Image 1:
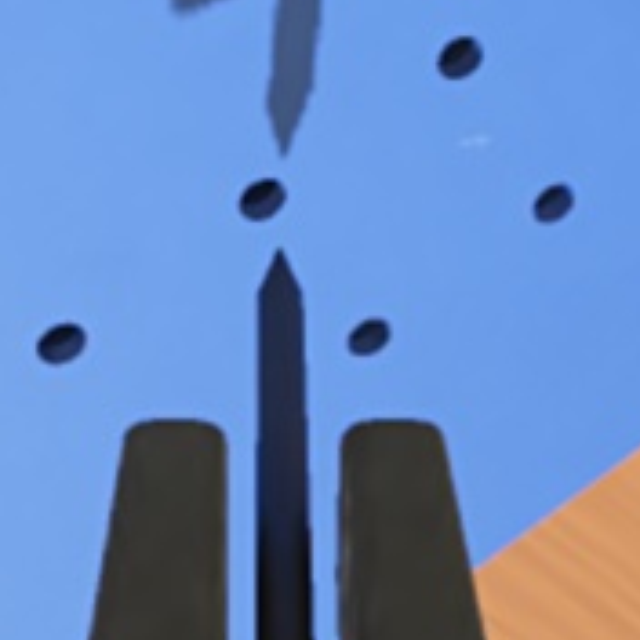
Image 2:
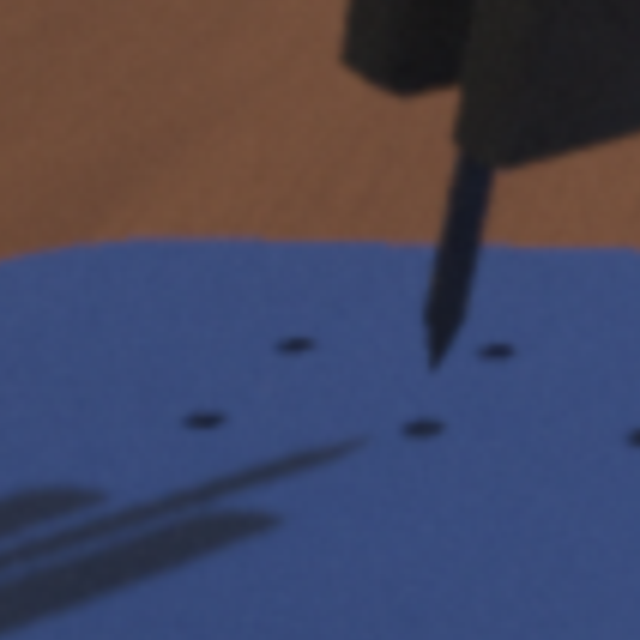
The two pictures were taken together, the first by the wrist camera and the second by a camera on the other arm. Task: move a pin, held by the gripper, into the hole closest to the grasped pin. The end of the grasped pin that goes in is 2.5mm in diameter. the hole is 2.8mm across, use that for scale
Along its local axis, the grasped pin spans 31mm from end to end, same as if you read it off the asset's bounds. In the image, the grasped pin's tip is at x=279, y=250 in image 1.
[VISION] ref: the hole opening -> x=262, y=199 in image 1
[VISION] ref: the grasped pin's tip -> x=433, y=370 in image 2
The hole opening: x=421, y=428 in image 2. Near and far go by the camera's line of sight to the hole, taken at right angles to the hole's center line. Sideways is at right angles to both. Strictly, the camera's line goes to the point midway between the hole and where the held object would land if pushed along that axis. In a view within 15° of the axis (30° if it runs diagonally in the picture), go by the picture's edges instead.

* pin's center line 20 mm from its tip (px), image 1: x=283, y=551
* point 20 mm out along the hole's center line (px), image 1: x=412, y=459
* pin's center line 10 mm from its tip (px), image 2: x=464, y=220
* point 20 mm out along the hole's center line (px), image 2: x=402, y=87
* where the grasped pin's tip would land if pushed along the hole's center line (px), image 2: x=436, y=425
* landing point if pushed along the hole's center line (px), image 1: x=258, y=214
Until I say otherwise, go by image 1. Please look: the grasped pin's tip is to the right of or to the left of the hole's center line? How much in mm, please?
left, 0.6 mm
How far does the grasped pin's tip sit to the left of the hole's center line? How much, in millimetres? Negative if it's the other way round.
0.6
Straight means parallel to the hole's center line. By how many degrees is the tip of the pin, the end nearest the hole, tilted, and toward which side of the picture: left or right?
18° to the right
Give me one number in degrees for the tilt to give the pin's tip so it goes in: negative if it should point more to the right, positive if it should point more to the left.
+18°
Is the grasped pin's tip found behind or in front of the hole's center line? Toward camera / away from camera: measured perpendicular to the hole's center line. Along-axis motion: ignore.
behind
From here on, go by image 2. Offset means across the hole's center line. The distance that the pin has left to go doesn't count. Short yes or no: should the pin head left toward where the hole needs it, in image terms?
Yes
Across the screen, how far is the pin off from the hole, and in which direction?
0.8 mm to the right
